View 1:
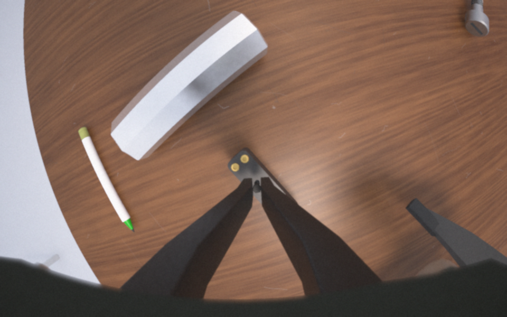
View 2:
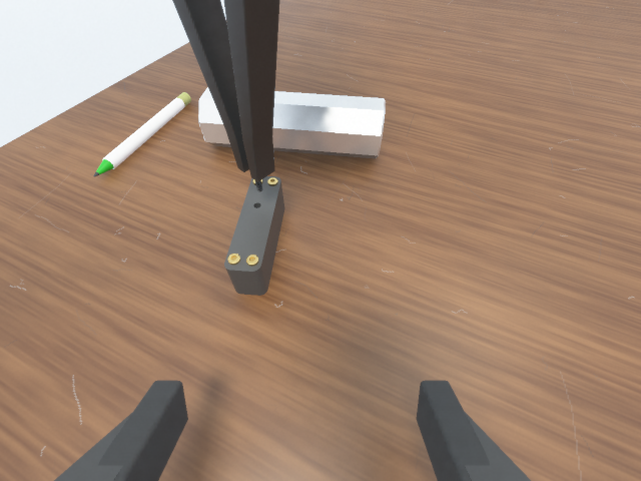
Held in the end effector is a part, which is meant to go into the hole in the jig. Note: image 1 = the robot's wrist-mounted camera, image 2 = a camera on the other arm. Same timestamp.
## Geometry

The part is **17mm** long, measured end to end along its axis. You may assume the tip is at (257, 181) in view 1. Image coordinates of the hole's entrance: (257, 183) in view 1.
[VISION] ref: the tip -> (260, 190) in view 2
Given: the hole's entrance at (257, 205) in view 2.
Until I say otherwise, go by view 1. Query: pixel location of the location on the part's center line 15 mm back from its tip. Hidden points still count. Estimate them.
(256, 188)
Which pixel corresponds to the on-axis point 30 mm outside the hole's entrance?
(256, 196)
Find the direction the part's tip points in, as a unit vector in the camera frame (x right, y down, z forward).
[0.03, -0.14, 0.99]
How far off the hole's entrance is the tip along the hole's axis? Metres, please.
0.0091 m
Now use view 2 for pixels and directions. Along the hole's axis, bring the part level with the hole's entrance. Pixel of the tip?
(262, 202)
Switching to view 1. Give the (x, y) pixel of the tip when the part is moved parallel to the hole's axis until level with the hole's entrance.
(257, 178)
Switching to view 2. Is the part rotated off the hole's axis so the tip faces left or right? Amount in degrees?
0°
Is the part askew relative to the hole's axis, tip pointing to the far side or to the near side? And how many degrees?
Unclear from this view: somewhere between 17° to the near side and 17° to the far side. A closer look or another angle would help.
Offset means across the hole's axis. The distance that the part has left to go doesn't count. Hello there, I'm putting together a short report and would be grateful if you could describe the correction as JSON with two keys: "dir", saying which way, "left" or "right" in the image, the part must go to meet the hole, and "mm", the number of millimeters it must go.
{"dir": "left", "mm": 3.1}
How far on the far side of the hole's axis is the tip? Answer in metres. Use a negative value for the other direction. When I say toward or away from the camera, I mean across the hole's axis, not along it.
0.0013
